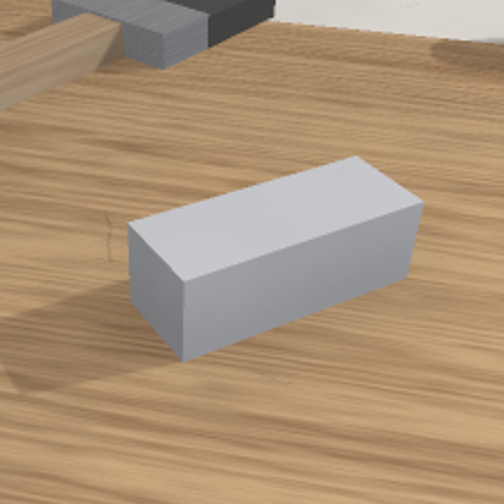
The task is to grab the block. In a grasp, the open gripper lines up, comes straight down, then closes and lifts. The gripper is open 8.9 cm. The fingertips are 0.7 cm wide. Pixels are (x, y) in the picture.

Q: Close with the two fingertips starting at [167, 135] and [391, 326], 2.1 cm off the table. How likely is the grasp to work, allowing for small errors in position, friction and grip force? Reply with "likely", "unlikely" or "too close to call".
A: too close to call
